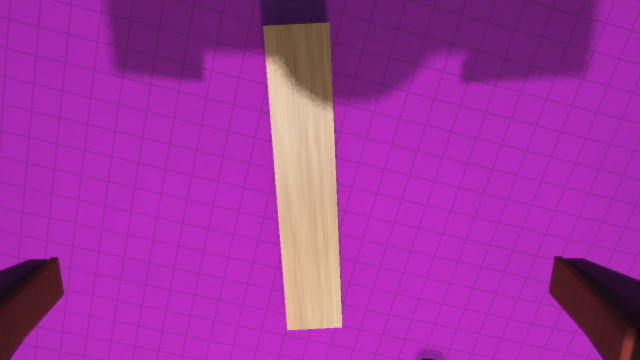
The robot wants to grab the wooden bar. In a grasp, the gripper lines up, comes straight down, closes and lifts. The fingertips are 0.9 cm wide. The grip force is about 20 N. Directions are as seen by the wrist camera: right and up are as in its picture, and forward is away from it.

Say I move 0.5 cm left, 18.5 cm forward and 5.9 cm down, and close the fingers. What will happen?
It's held firmly, and lifts cleanly.

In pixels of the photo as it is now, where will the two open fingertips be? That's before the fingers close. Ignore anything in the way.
(216, 315) and (398, 314)

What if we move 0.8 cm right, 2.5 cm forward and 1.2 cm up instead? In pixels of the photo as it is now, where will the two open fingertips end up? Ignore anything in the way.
(141, 212) and (539, 212)
